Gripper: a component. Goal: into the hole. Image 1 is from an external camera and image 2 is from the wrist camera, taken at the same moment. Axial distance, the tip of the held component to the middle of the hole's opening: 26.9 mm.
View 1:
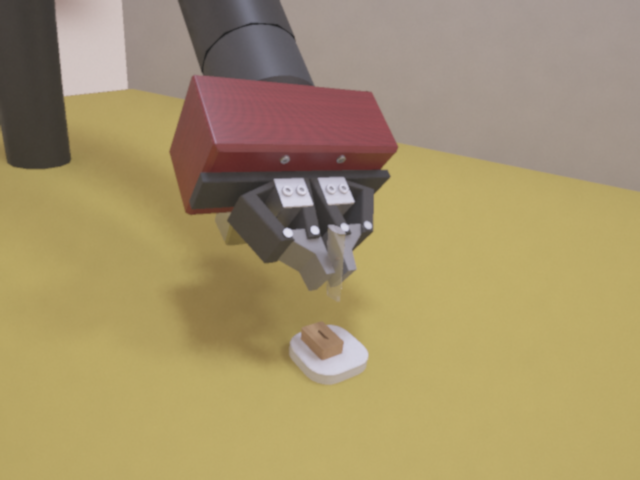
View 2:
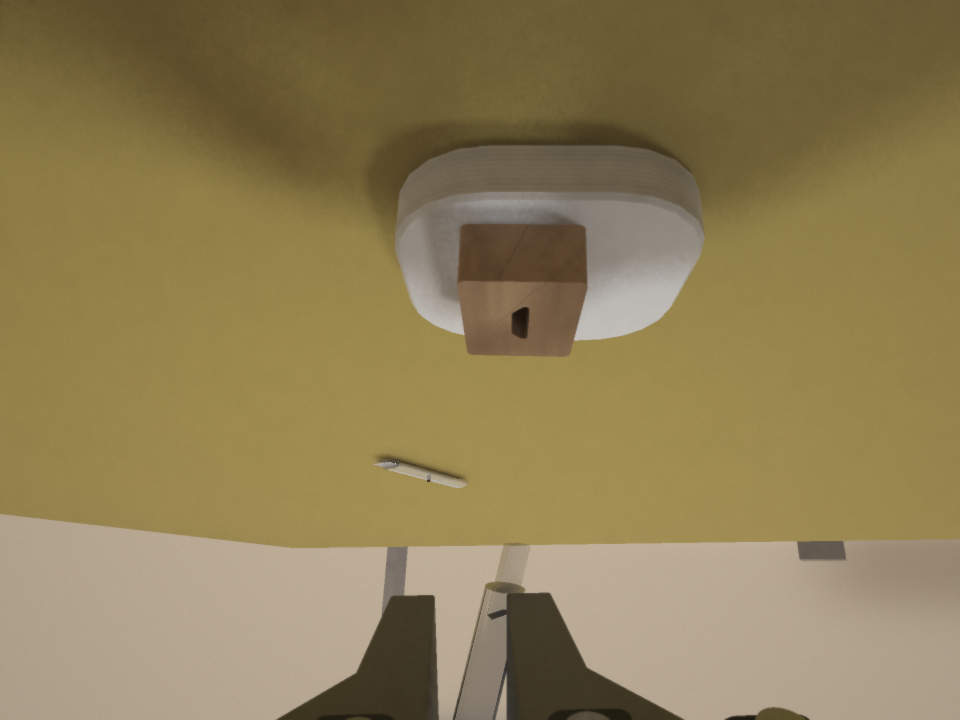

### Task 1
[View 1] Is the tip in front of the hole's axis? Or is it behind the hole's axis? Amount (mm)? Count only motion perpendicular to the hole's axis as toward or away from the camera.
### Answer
In front, 3 mm
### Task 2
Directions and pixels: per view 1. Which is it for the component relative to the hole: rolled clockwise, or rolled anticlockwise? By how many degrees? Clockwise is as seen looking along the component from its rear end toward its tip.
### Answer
Anticlockwise, 18°
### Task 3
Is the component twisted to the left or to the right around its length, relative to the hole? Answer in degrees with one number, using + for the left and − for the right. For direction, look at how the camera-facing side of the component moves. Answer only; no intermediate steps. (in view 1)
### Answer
-18
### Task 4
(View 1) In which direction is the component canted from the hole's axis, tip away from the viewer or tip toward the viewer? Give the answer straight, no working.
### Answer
Away
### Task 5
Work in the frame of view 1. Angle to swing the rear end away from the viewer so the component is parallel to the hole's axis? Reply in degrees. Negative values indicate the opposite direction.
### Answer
16
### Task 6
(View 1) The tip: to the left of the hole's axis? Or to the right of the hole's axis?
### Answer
Right
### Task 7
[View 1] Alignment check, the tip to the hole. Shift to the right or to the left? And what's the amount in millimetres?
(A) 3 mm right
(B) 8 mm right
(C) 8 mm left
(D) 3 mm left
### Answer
D
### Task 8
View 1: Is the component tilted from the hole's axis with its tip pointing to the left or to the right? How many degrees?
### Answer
Right, 3°
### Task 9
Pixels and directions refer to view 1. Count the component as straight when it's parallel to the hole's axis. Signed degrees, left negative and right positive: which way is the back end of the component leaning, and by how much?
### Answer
-3°
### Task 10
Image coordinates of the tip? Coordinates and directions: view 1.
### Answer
(332, 298)
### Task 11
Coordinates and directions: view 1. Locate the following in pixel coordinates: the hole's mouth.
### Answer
(322, 334)
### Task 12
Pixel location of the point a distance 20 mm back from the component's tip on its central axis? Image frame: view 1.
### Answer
(334, 271)
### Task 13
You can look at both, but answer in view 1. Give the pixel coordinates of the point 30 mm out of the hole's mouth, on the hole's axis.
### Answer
(328, 289)
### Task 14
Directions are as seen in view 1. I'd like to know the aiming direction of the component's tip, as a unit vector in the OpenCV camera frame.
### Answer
[-0.02, 0.75, 0.66]
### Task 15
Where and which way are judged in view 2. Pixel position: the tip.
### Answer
(516, 544)
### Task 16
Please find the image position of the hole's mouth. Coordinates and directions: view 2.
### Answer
(520, 323)
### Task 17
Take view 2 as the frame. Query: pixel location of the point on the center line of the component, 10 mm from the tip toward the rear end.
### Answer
(495, 630)
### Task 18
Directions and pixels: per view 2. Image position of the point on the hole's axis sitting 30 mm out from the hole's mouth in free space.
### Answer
(516, 570)
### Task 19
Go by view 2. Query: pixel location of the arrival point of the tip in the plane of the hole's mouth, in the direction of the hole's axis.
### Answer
(519, 337)
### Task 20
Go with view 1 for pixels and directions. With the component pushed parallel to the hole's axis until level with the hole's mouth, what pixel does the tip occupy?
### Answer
(327, 339)
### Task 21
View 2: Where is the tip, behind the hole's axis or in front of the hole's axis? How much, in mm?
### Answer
Behind, 4 mm
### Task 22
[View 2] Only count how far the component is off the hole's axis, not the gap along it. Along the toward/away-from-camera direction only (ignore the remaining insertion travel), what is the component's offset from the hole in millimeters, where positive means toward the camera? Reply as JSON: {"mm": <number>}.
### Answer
{"mm": -4}
